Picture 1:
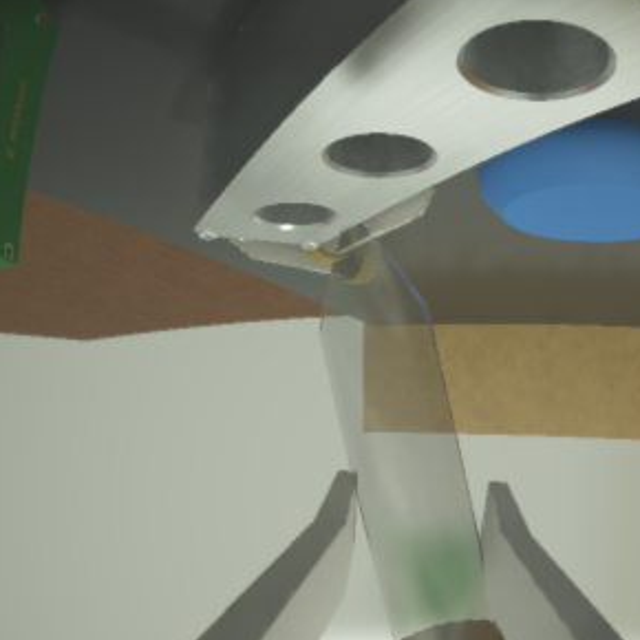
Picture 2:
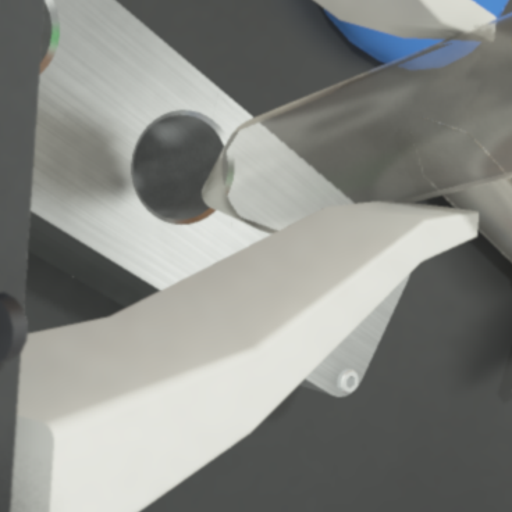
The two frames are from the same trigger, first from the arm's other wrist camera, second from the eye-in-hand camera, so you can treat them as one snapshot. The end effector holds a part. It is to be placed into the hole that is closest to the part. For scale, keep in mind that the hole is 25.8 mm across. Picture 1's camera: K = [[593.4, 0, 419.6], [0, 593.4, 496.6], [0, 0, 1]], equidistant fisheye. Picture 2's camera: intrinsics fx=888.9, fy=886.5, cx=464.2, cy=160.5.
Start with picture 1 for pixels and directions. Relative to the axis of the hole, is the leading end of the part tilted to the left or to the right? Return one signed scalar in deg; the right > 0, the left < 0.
-13.2

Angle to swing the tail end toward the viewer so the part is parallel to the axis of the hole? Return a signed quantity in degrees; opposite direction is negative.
-1.4

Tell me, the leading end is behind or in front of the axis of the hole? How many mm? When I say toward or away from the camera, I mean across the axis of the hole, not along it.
in front, 4 mm

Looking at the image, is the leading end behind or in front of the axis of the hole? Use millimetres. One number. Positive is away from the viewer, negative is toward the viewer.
-4
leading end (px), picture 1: [352, 228]
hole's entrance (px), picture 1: [379, 157]
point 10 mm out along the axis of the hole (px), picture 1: [378, 194]
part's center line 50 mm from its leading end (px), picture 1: [400, 439]
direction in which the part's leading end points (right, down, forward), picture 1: [-0.22, -0.96, -0.14]
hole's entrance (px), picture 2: [185, 167]
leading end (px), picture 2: [214, 194]
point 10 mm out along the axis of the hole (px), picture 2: [208, 168]
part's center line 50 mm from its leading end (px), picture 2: [361, 146]
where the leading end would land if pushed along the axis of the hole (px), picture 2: [166, 190]
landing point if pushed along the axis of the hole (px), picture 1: [355, 149]
